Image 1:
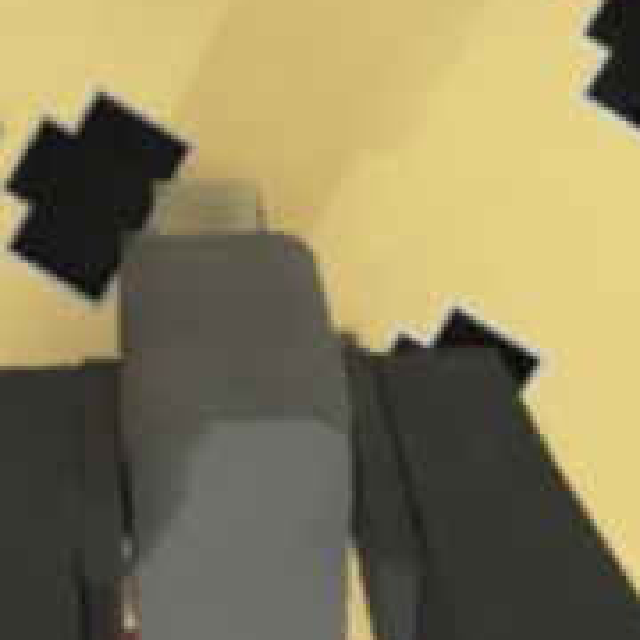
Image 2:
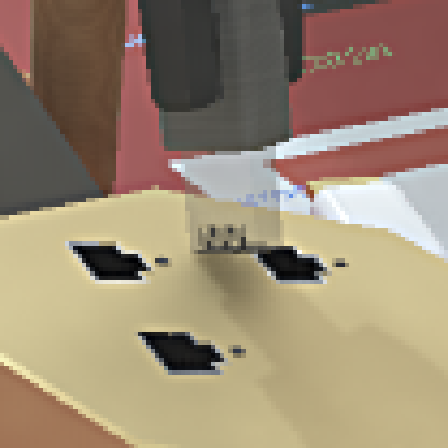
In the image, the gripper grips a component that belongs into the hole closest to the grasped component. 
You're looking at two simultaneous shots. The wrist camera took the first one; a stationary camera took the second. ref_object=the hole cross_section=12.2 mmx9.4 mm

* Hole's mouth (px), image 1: (98, 197)
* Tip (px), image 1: (207, 261)
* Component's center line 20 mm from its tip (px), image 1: (223, 401)
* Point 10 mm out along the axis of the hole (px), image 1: (102, 200)
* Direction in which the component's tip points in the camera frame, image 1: [-0.02, -0.49, 0.87]
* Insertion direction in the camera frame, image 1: [-0.05, -0.15, 0.99]
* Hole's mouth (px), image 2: (285, 264)
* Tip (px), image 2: (237, 249)
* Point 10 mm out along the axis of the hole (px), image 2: (299, 200)
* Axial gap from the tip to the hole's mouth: 2.2 mm
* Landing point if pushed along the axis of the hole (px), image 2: (234, 264)
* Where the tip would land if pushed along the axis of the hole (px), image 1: (204, 260)
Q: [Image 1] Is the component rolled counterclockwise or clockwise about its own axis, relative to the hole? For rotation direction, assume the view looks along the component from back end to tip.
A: Counterclockwise
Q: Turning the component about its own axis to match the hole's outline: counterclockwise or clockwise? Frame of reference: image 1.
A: Clockwise
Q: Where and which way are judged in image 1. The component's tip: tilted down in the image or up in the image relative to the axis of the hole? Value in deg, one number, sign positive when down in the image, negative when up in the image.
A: -21
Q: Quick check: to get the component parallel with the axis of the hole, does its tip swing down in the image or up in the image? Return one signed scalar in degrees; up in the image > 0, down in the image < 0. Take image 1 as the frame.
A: -21
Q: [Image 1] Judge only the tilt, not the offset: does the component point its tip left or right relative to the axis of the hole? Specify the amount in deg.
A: 1° right
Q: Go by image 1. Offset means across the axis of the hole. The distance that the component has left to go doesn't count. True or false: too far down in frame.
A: True
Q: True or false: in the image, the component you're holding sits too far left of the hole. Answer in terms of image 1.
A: False
